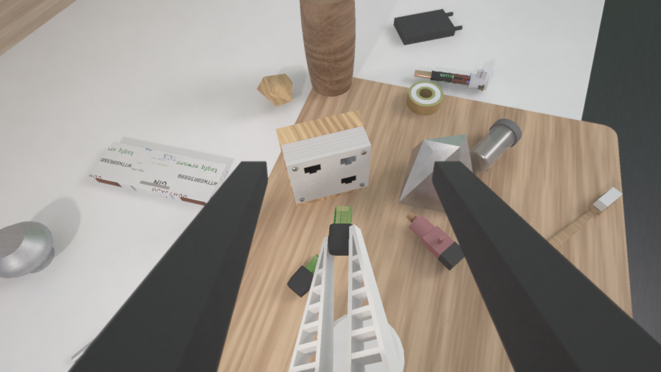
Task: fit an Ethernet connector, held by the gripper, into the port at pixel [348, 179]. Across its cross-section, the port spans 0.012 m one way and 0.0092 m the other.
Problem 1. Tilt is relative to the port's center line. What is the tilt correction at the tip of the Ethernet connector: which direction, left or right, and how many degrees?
Left, 19°
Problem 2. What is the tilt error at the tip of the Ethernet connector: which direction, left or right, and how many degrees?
Right, 19°
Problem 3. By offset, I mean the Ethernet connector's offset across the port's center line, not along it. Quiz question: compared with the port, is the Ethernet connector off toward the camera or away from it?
Toward it
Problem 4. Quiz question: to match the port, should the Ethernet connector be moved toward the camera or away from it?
Away from it
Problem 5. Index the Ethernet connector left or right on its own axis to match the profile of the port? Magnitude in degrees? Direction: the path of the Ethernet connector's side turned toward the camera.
Hard to tell from this view: probably between 3° left and 27° right. A closer look or another angle would help.
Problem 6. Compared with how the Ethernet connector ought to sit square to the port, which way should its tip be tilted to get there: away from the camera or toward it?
Toward it
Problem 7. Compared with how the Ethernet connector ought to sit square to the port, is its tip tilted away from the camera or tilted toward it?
Away from the camera
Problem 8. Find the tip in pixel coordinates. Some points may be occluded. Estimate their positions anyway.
(343, 208)
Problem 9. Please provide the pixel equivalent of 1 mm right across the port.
1.3
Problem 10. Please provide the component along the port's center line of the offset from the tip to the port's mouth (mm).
30.1
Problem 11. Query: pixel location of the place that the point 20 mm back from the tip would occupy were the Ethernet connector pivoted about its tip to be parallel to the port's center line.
(351, 232)
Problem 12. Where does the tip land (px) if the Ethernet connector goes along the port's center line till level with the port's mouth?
(333, 174)
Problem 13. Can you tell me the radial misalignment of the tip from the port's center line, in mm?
17.4
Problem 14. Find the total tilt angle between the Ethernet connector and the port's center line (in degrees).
20
